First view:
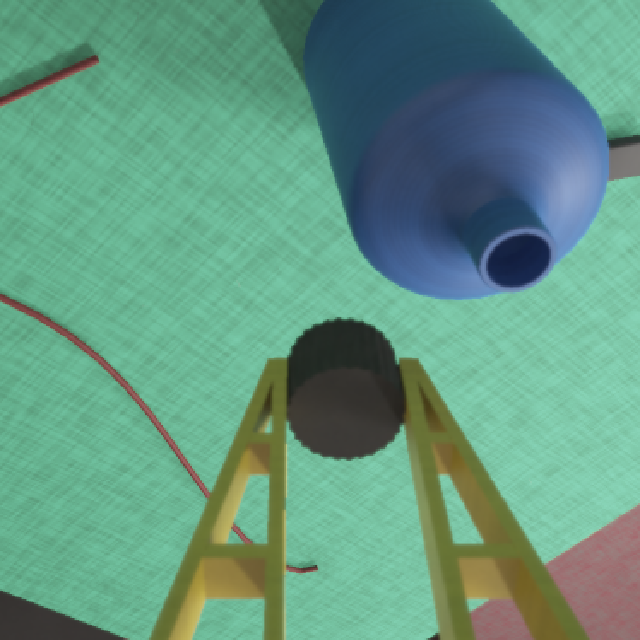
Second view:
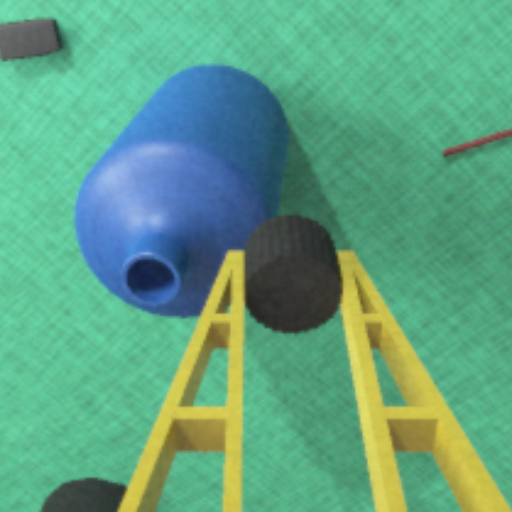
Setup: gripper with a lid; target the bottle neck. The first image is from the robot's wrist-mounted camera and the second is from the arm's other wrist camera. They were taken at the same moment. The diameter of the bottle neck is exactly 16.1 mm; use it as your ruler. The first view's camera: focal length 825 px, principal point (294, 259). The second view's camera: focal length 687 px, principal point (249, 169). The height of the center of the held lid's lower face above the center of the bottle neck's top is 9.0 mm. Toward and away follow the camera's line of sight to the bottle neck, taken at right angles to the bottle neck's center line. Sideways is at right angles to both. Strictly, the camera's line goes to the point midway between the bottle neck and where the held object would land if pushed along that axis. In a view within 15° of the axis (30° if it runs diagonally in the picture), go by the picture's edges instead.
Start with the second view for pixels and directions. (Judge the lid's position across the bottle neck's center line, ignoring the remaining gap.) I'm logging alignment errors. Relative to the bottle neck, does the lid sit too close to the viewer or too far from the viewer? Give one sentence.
It sits too close to the viewer.
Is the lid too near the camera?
Yes
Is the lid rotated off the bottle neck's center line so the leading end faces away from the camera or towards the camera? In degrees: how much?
Towards, 4.3°
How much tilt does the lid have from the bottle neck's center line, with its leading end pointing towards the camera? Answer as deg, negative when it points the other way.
4.3
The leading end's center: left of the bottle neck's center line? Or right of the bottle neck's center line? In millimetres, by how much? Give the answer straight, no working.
Right, 31 mm
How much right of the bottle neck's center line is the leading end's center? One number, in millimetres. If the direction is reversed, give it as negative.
31
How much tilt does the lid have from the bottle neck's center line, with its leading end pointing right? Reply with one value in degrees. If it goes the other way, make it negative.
-7.4
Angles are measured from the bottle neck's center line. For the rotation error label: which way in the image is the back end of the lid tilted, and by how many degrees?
Right, 7.4°
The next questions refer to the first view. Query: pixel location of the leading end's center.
(341, 363)
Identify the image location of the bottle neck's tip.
(518, 261)
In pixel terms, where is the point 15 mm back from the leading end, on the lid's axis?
(345, 412)
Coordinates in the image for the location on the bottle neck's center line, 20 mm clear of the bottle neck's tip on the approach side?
(555, 324)
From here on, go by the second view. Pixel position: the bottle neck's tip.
(150, 280)
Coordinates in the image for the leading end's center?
(289, 252)
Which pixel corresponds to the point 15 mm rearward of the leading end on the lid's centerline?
(293, 293)
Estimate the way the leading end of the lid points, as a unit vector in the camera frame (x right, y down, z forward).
[0.00, -0.48, 0.88]
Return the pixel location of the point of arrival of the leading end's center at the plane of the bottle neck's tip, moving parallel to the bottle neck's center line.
(291, 234)
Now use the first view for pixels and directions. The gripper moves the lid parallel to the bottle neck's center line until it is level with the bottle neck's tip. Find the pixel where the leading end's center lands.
(334, 333)
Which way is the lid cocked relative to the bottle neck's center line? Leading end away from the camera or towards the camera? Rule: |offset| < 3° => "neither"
Away
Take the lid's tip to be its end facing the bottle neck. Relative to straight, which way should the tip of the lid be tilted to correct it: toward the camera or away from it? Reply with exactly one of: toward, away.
toward
